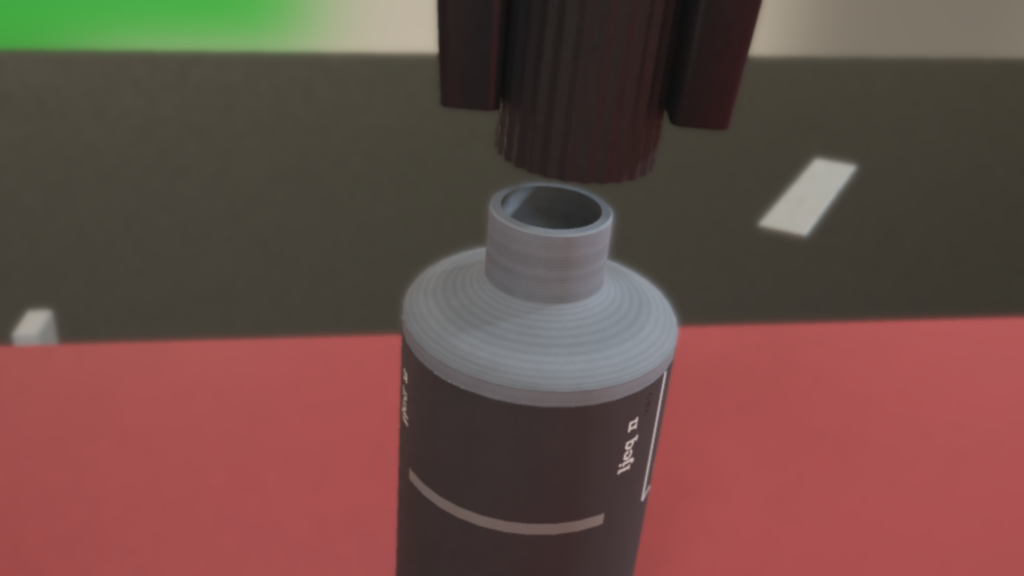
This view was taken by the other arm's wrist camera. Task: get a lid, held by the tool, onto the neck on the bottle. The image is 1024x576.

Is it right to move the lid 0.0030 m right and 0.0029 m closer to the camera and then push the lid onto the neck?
Not yet. That move goes the wrong way. Move the lid 0.0030 m left and 0.0029 m closer to the camera. Then push it straight on.

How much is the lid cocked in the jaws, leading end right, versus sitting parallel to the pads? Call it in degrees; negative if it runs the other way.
-1
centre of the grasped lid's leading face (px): (575, 152)
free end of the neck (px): (551, 206)
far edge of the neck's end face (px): (554, 183)
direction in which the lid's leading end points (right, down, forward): [-0.09, 0.87, 0.48]
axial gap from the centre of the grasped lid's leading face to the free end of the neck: 0.0091 m
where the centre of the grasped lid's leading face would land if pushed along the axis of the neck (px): (569, 201)
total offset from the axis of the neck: 0.0041 m
